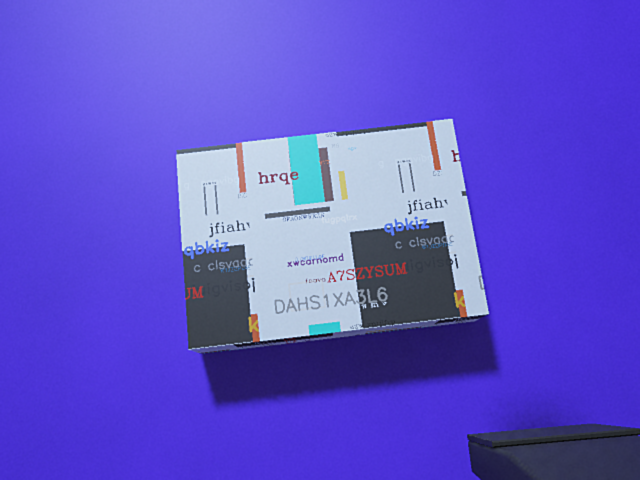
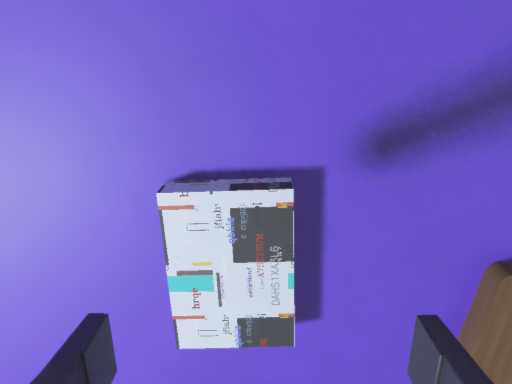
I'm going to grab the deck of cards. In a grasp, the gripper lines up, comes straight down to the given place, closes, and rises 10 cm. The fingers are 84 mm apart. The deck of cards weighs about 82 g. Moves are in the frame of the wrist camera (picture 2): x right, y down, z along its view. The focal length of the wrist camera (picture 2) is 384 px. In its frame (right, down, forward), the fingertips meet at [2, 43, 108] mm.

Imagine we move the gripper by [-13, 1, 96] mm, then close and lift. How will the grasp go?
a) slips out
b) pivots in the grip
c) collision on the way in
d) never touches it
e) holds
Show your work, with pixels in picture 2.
Open fingertips: [156, 273] and [314, 274]
Their height above the table: 8 mm
Way in: clear.
The fingers overlap it by 10 mm from their tips.
Width at the pads: 63 mm
Once gripped, the pads press on it head-on.
Weight: about 82 g
Center of mass: [231, 266], 6 mm horizontally from the middle of where it's gripped
The pads can hold that.
Answer: e
